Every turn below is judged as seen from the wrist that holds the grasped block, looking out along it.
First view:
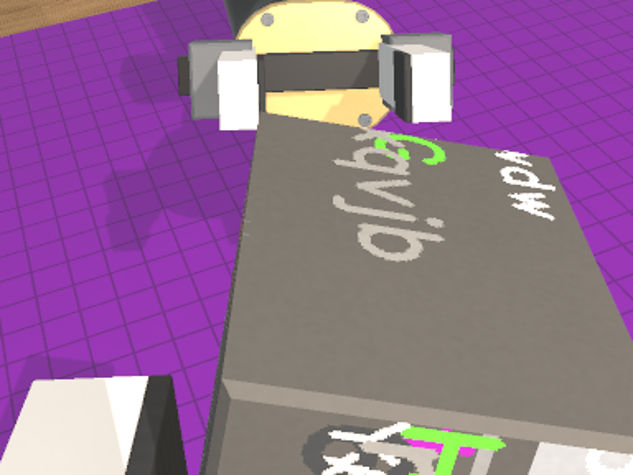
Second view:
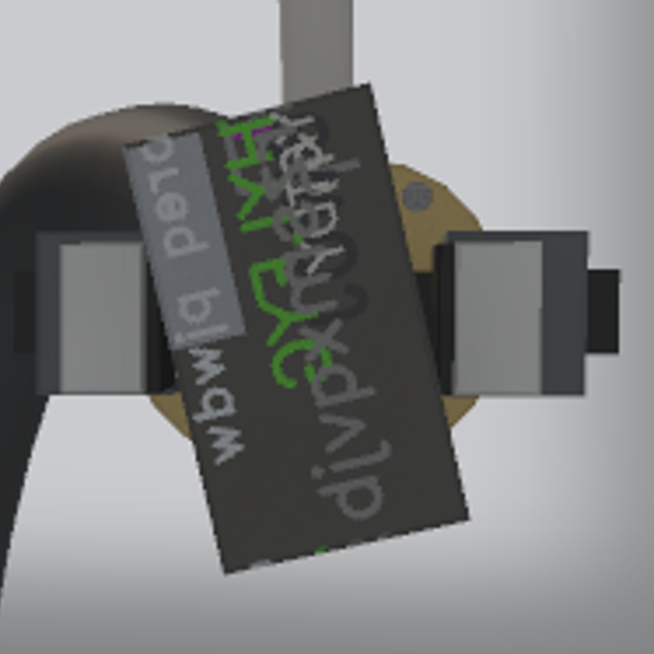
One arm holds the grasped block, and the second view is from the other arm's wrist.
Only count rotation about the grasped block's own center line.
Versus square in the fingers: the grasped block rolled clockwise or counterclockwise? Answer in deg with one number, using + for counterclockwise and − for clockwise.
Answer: -13
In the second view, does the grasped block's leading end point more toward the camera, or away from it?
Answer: Toward
